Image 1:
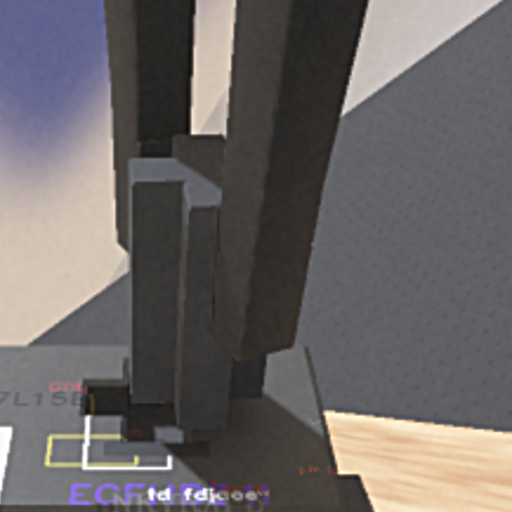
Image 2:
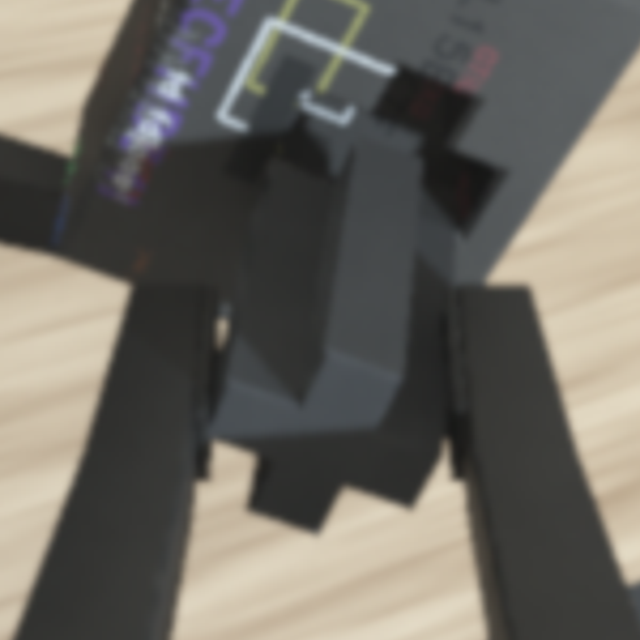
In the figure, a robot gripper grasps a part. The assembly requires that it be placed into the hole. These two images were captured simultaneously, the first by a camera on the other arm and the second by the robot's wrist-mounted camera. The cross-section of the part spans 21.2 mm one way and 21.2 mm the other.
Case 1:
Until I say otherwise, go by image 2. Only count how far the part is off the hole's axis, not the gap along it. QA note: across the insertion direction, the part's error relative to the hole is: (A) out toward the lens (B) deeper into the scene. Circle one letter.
B
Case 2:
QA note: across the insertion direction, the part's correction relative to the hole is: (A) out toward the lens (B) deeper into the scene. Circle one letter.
A
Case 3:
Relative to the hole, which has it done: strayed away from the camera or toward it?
away
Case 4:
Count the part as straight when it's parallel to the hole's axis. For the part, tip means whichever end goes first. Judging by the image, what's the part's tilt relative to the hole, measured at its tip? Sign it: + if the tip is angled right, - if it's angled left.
5.4°
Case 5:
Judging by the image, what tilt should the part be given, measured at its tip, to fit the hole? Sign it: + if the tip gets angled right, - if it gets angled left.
-5.4°
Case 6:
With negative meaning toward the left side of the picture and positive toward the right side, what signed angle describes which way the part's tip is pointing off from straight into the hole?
+5.4°
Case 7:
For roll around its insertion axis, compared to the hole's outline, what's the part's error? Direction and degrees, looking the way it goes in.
Counterclockwise 4.9°
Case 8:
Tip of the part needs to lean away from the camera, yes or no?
No
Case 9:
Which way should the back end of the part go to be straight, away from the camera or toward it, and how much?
Away from the camera, 2.0 degrees.
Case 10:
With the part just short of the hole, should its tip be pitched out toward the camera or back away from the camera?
Out toward the camera
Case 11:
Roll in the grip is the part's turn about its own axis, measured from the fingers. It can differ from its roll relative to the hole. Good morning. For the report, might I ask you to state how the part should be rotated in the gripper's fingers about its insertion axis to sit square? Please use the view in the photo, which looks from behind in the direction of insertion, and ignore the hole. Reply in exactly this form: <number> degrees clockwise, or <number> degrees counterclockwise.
20.9 degrees counterclockwise
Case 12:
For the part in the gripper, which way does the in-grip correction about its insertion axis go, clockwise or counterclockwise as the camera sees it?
counterclockwise
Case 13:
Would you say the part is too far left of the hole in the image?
Yes
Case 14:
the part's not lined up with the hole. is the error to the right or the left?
to the left
